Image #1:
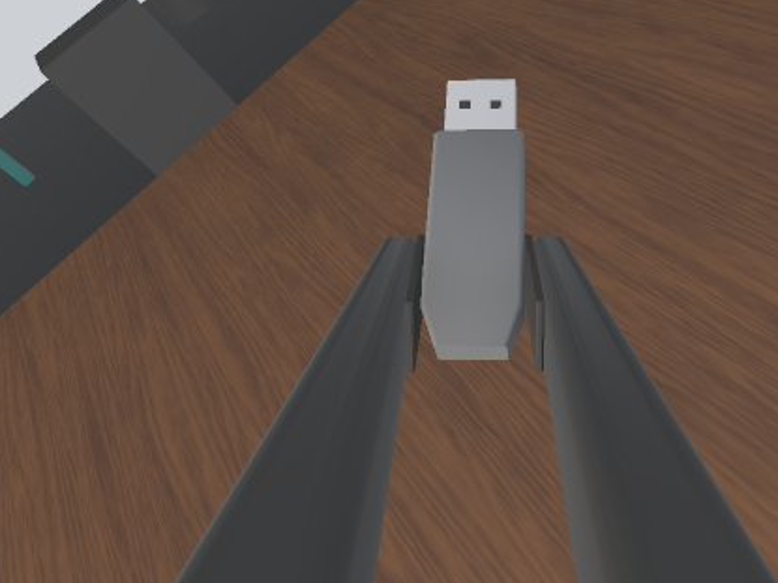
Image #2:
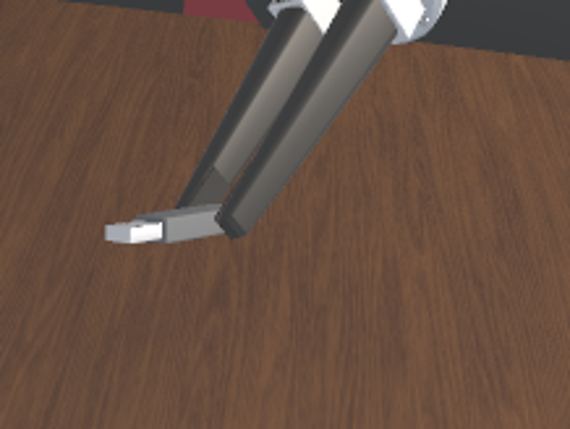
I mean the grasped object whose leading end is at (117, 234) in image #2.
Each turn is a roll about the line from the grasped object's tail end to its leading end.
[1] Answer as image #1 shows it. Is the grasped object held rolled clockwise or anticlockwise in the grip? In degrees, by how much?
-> 4.6° anticlockwise
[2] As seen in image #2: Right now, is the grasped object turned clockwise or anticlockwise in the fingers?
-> clockwise
